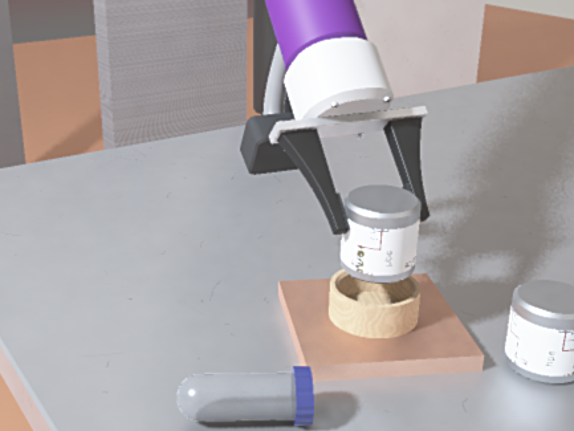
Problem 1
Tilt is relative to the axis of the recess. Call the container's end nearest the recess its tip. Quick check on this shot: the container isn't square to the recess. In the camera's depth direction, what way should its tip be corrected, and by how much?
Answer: Toward the camera, 3°

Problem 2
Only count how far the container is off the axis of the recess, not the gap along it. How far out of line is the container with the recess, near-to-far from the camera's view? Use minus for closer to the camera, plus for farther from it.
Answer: -5 mm

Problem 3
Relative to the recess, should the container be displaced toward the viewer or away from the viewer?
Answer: Away from the viewer
